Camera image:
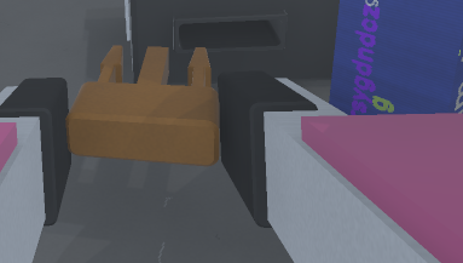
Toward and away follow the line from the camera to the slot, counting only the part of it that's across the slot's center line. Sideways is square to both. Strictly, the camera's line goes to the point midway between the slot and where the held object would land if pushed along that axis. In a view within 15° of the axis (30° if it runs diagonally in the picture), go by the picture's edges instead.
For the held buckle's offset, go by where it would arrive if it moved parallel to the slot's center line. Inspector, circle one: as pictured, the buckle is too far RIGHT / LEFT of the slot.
Left
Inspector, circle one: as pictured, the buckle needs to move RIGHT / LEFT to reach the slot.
Right
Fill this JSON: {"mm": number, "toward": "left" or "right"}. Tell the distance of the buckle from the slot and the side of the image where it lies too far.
{"mm": 20.9, "toward": "left"}
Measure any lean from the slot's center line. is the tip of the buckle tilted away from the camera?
yes
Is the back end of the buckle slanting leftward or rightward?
It slants leftward.
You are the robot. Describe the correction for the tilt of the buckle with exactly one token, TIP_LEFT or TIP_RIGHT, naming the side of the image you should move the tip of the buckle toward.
TIP_LEFT
